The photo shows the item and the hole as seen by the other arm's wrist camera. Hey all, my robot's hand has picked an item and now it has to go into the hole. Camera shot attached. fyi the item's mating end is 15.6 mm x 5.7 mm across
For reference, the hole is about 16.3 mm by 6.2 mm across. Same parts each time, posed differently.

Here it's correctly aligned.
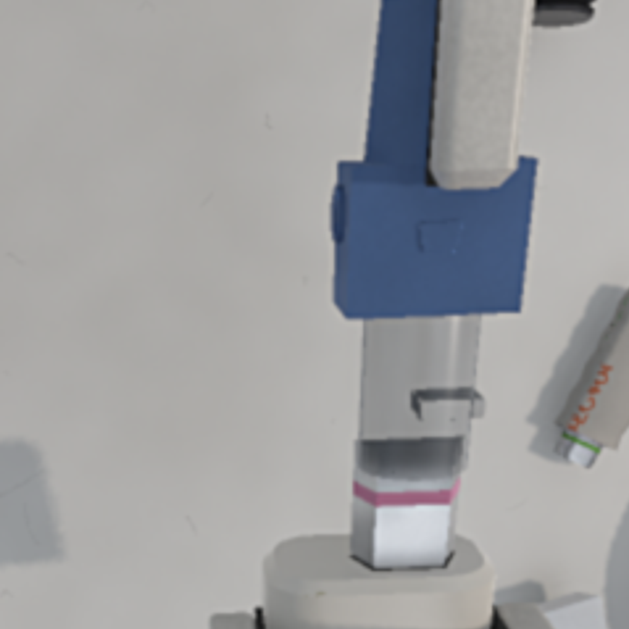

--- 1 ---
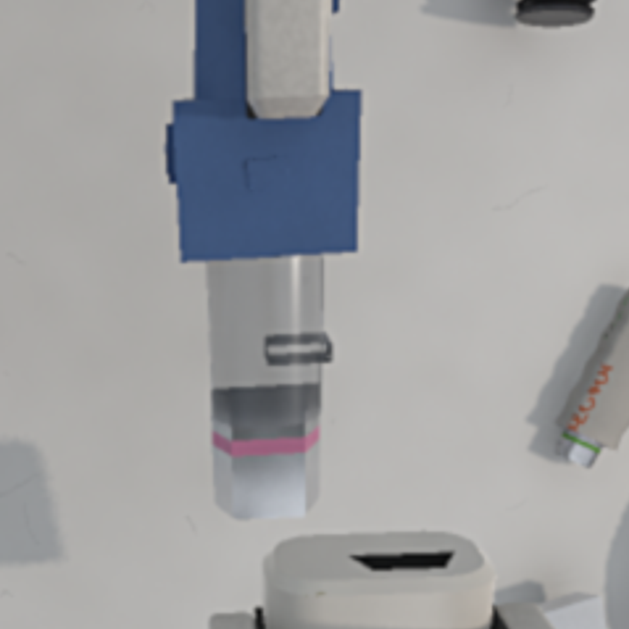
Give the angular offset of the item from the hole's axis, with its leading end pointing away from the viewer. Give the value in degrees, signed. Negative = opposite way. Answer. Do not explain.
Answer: 1.5
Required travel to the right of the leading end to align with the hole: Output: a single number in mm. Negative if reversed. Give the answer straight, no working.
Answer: 20.2
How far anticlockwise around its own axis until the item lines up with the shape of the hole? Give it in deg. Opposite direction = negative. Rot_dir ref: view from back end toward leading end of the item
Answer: 0.0
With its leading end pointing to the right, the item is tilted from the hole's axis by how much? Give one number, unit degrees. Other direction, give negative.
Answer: 0.6
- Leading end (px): (268, 511)

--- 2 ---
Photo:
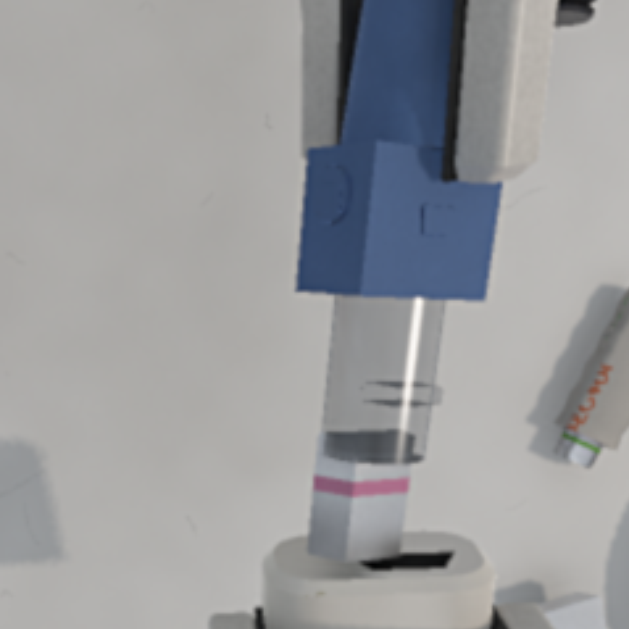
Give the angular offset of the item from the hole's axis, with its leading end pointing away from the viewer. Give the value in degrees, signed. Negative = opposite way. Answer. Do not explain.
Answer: -8.3
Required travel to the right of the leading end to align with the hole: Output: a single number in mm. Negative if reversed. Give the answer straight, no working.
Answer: 6.6
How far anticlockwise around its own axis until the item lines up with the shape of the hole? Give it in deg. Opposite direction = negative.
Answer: -30.7
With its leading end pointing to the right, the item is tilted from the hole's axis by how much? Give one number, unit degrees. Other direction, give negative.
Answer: -3.7
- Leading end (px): (360, 554)

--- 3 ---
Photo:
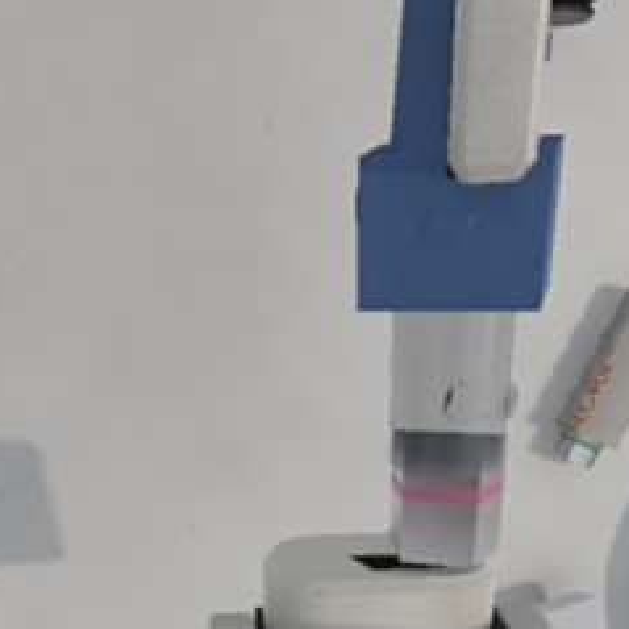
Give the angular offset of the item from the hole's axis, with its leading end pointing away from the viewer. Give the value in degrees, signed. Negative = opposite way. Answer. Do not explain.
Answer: 3.2
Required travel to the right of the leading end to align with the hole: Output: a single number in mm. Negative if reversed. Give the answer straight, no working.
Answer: -4.8
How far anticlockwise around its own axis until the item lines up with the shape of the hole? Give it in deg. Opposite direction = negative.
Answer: 21.1
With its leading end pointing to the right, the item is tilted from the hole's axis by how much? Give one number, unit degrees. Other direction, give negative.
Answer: 1.5
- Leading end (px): (439, 556)

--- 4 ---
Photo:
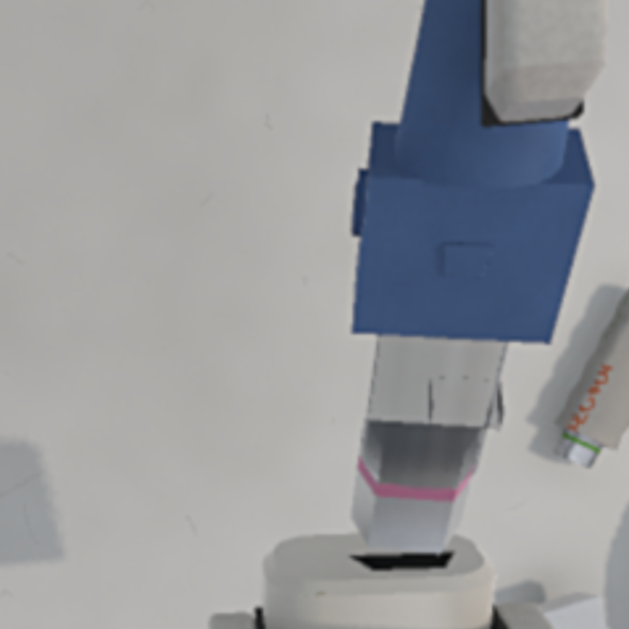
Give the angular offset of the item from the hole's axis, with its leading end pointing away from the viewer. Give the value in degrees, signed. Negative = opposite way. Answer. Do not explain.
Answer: 20.1
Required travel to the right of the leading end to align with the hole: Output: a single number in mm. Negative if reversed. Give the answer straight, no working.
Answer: 0.3
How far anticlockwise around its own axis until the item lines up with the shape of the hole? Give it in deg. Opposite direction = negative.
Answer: 8.5
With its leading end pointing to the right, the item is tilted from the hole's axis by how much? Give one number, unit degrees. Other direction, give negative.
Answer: -5.1
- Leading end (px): (404, 537)

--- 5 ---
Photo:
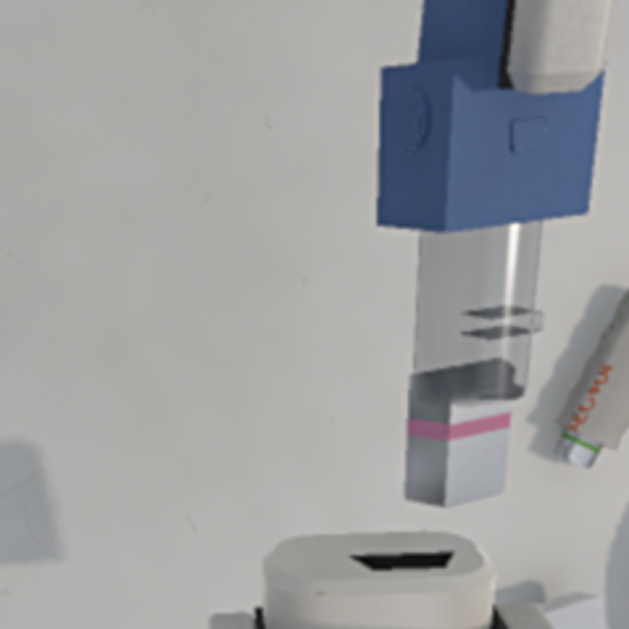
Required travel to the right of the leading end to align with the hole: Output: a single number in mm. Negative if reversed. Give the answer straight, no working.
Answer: -7.1
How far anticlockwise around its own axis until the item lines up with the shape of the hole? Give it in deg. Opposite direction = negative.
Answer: -25.9
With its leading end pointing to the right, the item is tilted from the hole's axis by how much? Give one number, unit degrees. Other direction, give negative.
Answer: 1.1
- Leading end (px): (461, 495)

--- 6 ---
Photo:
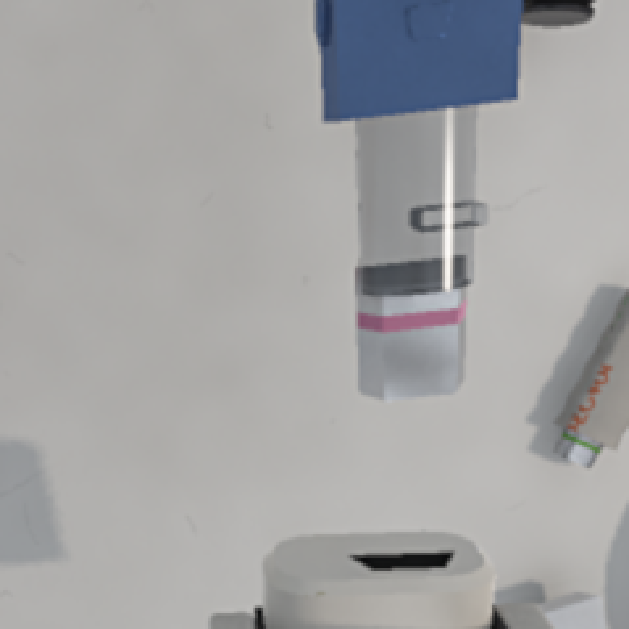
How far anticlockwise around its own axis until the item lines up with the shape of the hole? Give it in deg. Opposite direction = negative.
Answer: -1.7
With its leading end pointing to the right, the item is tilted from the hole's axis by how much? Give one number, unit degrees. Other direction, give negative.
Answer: 3.8
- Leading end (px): (415, 393)
